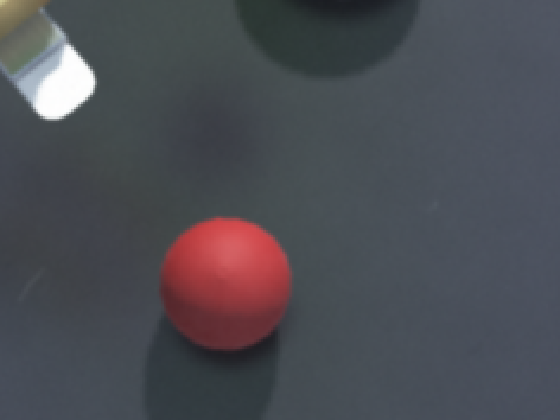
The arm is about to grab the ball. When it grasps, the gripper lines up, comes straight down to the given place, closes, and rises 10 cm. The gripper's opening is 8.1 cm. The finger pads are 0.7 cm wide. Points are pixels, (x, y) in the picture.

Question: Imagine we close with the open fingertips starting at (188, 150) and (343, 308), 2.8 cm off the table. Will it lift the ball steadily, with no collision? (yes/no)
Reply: no
